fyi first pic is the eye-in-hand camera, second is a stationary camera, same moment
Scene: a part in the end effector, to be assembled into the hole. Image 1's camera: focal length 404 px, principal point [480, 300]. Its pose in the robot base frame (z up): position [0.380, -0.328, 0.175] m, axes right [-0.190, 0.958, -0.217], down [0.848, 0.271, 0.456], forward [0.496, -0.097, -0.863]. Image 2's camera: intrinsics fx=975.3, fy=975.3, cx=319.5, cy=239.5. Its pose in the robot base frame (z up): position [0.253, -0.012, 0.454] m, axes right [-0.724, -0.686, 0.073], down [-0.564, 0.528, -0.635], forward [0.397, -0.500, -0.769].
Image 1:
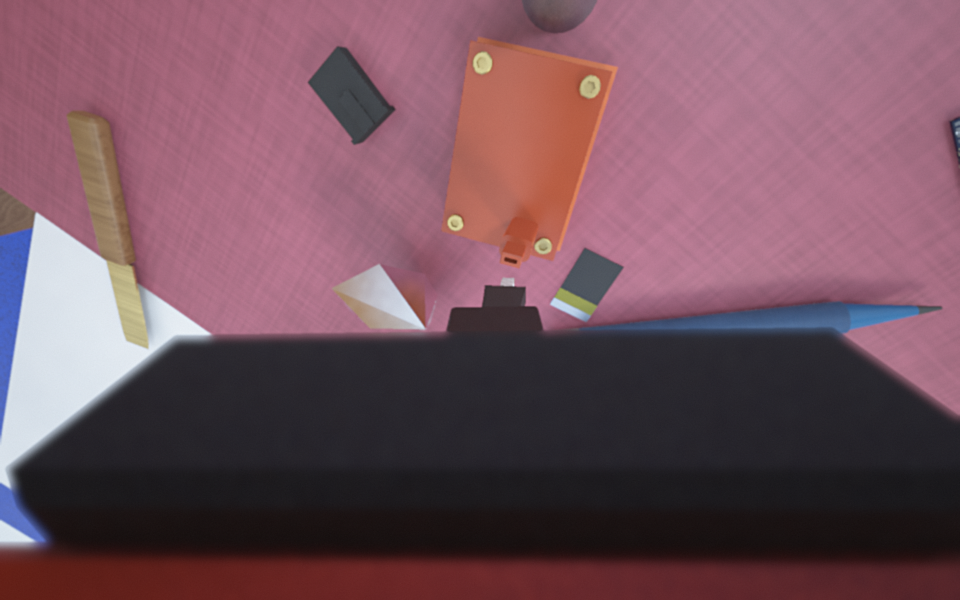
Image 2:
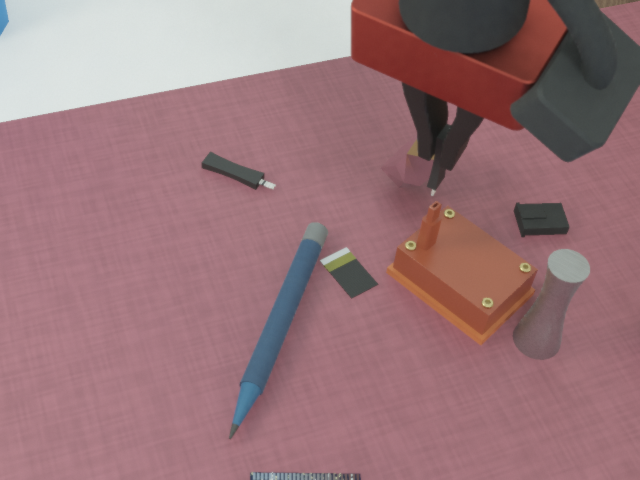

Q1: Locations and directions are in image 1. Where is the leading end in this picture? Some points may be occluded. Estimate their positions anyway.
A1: [508, 279]
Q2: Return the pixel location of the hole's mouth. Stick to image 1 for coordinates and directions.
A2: [510, 260]
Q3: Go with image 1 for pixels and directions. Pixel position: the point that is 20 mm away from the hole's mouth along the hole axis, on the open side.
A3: [499, 287]
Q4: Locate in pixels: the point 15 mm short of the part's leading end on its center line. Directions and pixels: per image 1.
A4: [503, 302]
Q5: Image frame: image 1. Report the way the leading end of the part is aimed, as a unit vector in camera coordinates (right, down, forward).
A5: [0.15, -0.46, 0.88]
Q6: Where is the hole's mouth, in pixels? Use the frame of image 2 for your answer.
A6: [435, 205]
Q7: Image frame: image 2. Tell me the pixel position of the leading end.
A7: [433, 193]
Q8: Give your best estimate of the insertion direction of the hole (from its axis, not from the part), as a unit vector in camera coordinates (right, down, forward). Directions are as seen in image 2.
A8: [-0.07, 0.63, 0.77]
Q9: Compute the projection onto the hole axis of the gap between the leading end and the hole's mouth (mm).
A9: 8.7 mm
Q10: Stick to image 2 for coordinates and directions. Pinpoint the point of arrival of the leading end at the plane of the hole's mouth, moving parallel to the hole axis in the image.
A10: [430, 204]
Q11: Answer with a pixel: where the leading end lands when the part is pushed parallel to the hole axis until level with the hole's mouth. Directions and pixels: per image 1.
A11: [512, 268]
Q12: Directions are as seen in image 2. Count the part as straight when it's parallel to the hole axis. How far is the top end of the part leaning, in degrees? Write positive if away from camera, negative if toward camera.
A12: -4°
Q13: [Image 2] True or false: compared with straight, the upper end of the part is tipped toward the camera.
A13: True
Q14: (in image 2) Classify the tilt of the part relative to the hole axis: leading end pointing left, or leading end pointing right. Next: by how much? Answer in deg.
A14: Right, 1°
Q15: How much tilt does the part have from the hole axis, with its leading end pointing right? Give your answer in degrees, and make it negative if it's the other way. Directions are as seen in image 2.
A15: 1
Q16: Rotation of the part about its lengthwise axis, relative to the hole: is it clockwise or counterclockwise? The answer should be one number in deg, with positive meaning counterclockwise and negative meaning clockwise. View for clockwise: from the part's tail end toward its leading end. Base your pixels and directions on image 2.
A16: 13
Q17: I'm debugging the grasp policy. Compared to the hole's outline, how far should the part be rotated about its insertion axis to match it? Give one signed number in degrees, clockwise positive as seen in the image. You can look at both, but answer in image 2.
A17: 13°
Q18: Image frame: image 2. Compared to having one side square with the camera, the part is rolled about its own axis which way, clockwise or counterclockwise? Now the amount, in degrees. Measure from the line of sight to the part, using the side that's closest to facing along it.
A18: Hard to tell from this view: somewhere between 35° clockwise and 10° counterclockwise. A closer look or another angle would help.
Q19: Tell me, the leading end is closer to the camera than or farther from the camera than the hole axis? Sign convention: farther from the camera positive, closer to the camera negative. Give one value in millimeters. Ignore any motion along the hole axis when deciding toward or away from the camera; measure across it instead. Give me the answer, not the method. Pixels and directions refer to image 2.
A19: 0.0
